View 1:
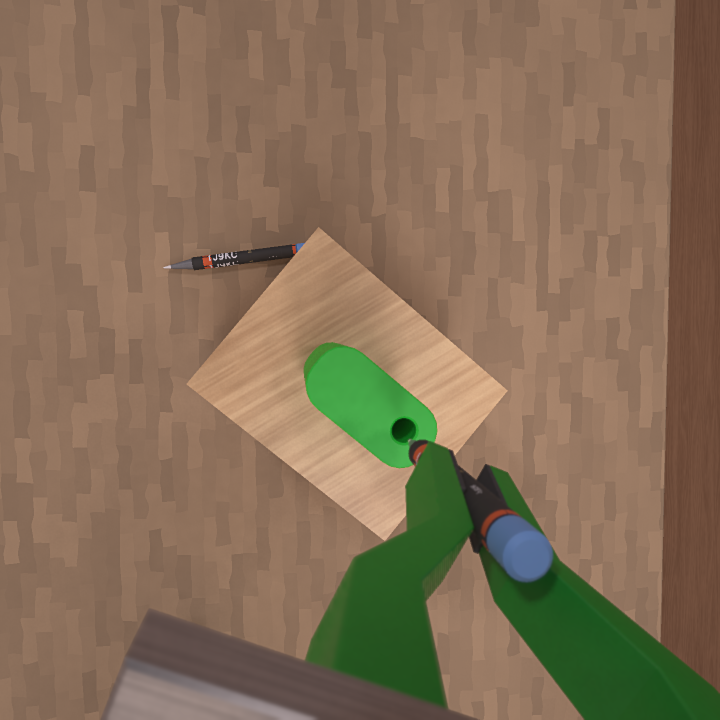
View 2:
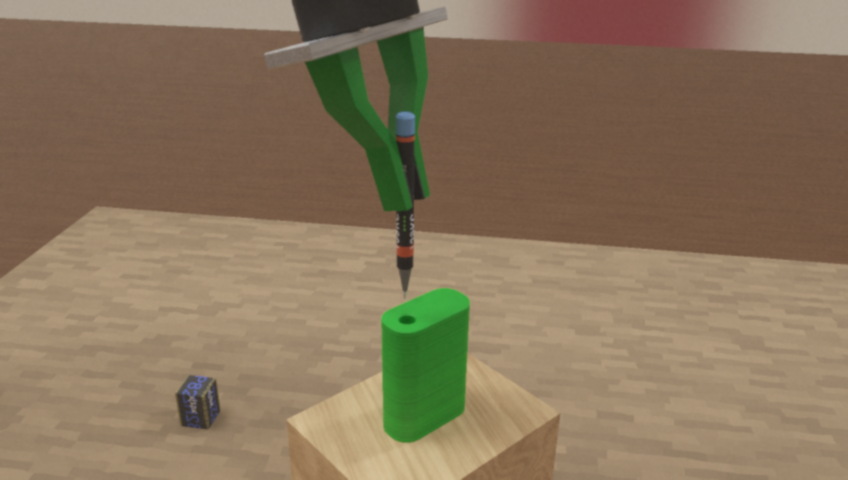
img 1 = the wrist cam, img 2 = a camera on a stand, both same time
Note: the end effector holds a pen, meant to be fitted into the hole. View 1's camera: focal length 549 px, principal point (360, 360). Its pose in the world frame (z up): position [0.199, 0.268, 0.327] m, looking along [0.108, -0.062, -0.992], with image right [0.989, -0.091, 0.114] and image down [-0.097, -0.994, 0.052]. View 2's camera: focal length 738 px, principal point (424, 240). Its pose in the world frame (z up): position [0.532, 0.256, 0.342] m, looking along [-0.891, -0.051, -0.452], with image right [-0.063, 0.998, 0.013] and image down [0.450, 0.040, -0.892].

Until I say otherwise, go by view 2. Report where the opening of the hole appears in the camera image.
(407, 318)
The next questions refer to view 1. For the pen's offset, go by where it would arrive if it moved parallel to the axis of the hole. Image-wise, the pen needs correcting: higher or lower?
Higher
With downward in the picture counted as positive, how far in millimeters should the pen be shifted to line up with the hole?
-1.2 mm
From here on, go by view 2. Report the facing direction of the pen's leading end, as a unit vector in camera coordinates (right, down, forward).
[-0.01, 0.89, 0.45]
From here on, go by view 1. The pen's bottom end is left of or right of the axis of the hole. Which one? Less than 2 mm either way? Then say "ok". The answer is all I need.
ok
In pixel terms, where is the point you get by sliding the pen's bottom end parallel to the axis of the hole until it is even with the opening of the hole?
(402, 434)
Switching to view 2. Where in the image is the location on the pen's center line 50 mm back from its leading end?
(405, 203)
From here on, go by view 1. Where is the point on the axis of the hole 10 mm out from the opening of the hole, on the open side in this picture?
(410, 436)
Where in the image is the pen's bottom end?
(409, 440)
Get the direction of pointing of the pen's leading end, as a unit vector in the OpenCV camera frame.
[-0.11, -0.05, 0.99]
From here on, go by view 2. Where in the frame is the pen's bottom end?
(405, 298)
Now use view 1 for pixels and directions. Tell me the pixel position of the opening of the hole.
(404, 430)
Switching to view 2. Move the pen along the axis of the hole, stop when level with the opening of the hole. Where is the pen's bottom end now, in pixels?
(404, 318)
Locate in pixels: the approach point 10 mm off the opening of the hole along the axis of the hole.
(407, 301)
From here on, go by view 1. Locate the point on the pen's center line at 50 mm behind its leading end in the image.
(454, 484)
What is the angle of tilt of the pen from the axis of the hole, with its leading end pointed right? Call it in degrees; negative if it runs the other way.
0
